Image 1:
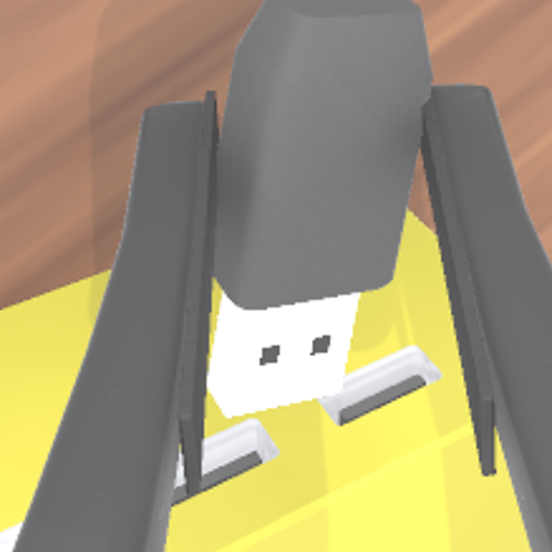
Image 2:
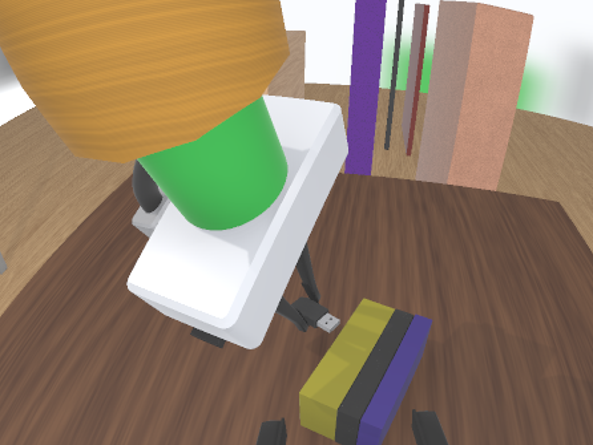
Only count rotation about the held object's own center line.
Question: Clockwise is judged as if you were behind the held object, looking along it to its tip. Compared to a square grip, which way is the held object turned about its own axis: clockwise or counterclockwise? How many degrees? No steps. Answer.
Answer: Counterclockwise, 28.0°
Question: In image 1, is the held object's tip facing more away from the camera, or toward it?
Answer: Away
